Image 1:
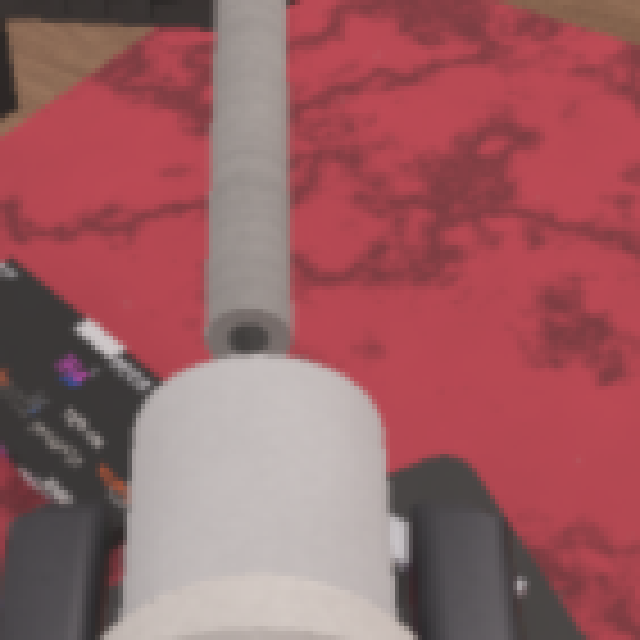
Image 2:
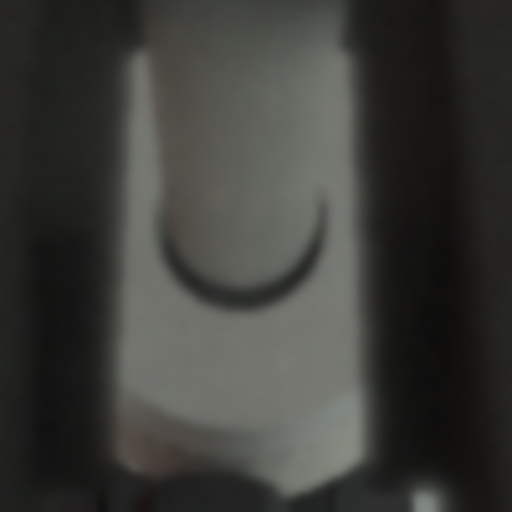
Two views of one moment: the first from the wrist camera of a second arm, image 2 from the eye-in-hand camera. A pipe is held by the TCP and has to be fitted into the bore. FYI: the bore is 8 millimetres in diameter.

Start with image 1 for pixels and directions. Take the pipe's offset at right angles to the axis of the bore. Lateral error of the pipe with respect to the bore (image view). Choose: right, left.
Left
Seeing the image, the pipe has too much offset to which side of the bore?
The left
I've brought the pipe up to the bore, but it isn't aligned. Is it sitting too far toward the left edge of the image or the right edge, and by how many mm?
The left edge, 0.8 mm
